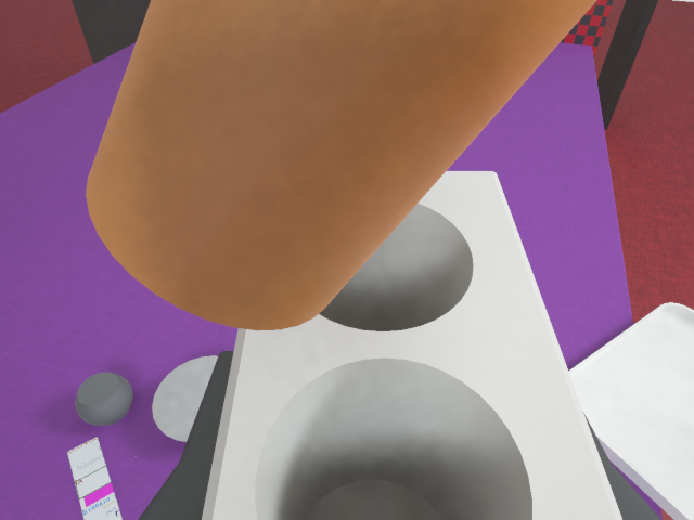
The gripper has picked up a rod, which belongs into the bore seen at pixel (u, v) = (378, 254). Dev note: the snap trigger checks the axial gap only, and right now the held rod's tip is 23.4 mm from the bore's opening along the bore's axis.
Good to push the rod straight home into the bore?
Not yet. Swing the rod's back end 34° left and 4° to the near side, pivoting on its leading end. Move the rod 20 mm right and 17 mm to the far side. Then push it straight in.
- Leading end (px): [228, 223]
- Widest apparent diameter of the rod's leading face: 272 px
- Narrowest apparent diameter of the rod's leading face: 160 px
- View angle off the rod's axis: 53°
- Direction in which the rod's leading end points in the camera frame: [-0.55, 0.65, 0.53]
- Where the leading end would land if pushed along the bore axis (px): [256, 340]
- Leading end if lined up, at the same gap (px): [385, 137]
